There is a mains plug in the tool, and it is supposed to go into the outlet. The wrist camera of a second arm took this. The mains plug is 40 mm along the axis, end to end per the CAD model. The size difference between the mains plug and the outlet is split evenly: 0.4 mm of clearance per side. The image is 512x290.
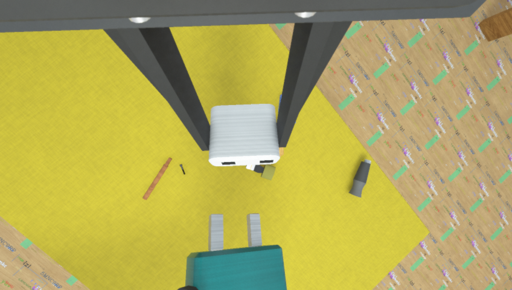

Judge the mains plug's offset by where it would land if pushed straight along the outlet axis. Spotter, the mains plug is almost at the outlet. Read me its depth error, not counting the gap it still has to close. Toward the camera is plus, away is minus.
-4.7 mm

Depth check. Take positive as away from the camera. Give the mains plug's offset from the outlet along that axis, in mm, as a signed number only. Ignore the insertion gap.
+4.7

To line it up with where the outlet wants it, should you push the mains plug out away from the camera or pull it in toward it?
Pull in

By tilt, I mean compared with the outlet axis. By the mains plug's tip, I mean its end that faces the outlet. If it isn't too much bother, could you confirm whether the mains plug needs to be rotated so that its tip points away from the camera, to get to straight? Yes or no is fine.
No

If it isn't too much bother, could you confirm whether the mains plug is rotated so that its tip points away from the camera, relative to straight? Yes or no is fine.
Yes

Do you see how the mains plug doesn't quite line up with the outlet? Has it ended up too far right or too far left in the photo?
It's ended up too far left.

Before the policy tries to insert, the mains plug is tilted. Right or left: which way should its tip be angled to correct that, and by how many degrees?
Right, 2 degrees
